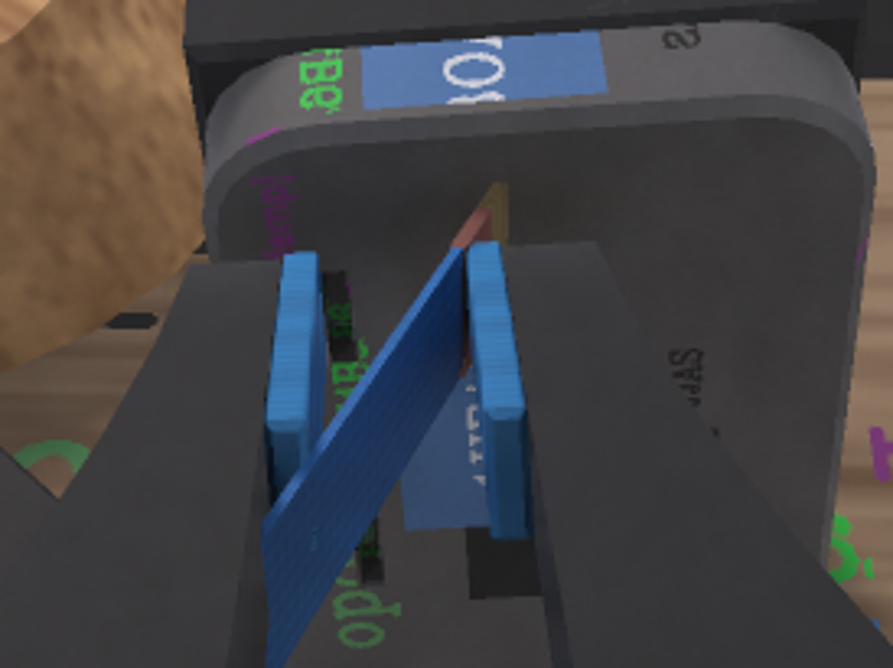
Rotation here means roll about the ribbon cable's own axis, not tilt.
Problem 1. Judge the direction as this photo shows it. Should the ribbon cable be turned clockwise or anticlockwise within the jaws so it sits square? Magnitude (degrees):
4° anticlockwise
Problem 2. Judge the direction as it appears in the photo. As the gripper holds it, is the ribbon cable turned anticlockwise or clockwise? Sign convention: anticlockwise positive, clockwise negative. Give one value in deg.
-4
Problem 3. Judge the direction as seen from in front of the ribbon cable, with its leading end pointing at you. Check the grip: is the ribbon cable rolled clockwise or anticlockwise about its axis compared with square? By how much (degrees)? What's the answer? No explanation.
4° anticlockwise
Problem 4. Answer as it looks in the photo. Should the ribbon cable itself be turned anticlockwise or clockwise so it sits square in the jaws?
anticlockwise
